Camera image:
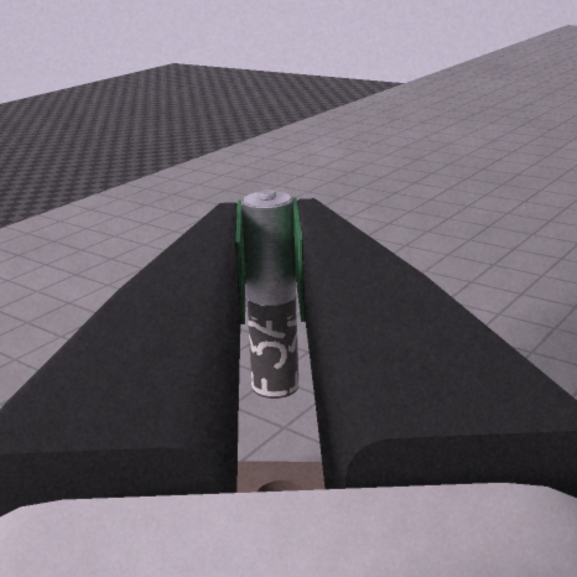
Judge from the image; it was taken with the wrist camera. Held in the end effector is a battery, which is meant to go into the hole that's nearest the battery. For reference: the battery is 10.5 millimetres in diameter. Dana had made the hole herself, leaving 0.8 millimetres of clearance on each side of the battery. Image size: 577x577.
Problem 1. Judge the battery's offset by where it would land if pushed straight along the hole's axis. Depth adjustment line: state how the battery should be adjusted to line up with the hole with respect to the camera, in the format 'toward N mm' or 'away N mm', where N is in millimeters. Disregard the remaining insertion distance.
toward 0.7 mm
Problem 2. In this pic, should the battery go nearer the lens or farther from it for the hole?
Nearer
